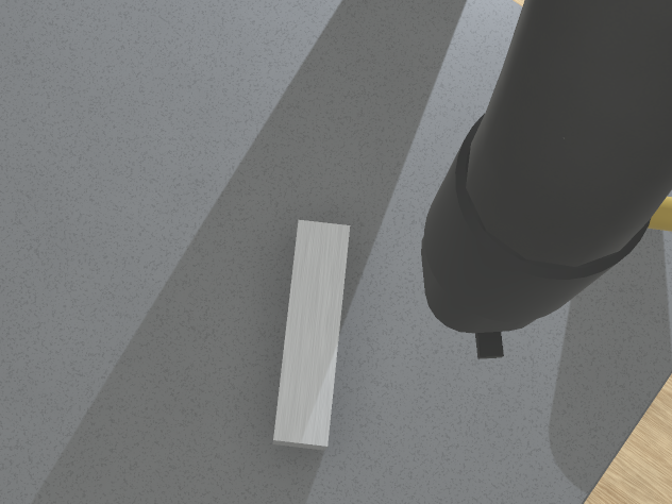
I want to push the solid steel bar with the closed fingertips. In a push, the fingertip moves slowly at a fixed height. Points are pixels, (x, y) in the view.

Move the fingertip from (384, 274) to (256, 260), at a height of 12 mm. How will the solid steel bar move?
It slides, and turns counterclockwise by about 40° (seen from above).
